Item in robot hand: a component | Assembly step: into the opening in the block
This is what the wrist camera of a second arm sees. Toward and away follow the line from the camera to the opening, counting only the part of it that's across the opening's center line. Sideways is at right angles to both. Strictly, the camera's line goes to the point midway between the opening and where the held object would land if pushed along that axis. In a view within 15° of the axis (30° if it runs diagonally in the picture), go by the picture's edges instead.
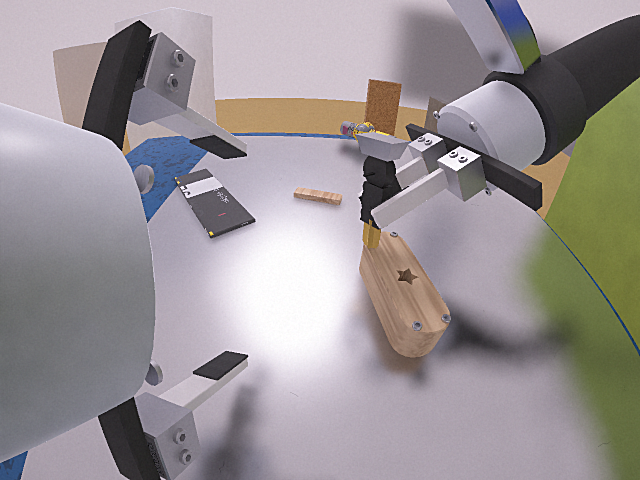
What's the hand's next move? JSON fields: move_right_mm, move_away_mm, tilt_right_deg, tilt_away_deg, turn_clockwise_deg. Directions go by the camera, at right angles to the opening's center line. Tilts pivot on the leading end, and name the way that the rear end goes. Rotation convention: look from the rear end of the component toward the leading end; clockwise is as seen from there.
{"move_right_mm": 24.2, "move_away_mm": -16.2, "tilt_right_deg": 4, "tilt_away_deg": -5, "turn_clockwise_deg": 26}
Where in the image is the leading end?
[371, 245]
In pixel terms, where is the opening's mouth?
[406, 276]
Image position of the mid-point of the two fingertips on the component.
[367, 211]
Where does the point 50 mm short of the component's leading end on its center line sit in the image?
[379, 162]
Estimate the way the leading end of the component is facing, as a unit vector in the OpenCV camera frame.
[-0.01, 0.85, 0.52]
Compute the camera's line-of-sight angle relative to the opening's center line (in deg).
48°
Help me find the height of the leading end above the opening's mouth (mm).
1.1 mm
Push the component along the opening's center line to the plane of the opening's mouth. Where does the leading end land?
[370, 247]
